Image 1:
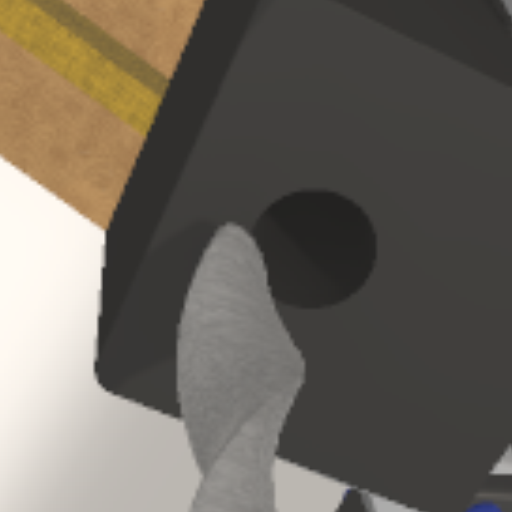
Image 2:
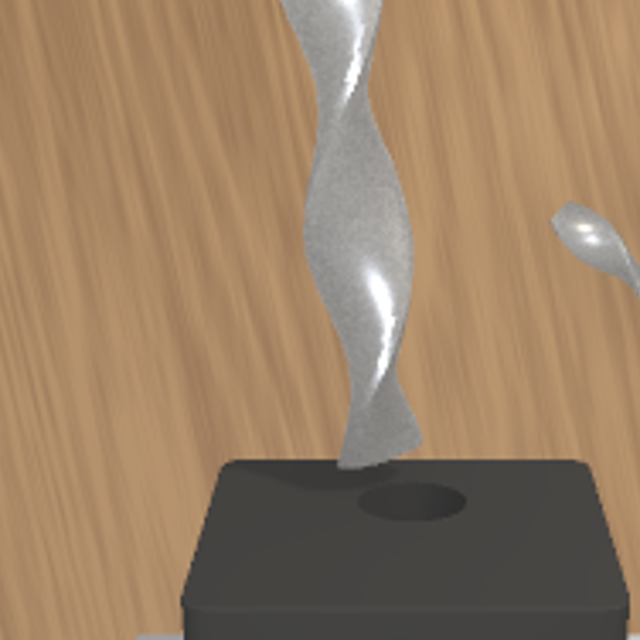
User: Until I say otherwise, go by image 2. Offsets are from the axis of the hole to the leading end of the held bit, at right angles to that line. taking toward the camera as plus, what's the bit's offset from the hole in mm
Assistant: -5.2 mm

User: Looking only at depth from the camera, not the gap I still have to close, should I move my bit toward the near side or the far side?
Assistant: Toward the near side.

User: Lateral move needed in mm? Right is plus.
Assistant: 2.9 mm

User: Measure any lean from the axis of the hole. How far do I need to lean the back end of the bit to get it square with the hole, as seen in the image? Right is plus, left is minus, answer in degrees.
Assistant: 5°

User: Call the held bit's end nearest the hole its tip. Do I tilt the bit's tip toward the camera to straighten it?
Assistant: Yes.
